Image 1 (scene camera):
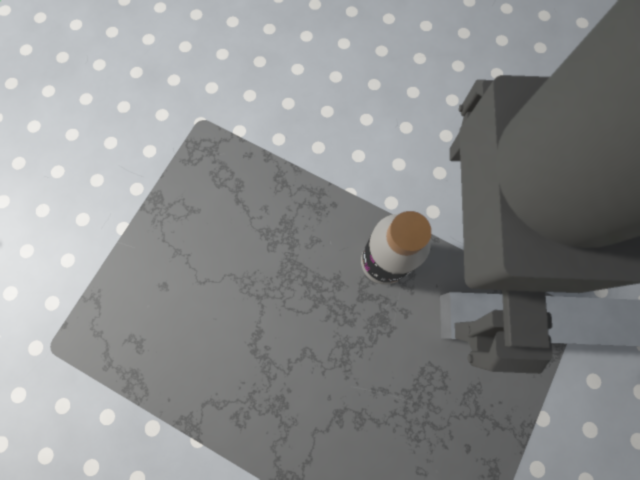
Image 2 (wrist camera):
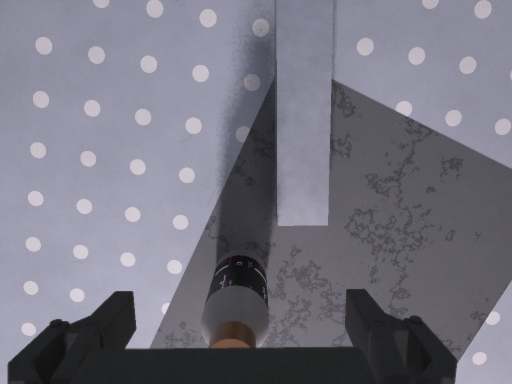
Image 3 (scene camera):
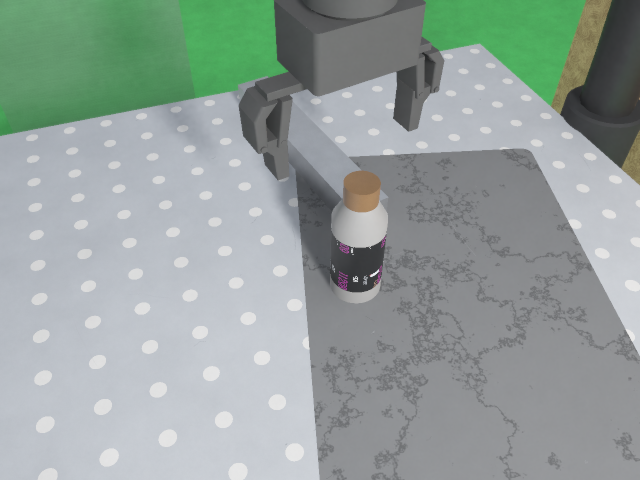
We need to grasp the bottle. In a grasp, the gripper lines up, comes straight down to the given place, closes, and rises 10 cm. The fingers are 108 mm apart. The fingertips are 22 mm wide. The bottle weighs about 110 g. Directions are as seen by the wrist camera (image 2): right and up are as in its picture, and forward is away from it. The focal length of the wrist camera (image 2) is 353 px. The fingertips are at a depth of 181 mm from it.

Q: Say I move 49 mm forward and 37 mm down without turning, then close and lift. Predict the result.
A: It's held firmly, and lifts cleanly.

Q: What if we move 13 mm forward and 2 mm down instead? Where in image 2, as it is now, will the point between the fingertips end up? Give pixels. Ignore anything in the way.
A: (241, 305)

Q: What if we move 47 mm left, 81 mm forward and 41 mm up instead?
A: (181, 217)
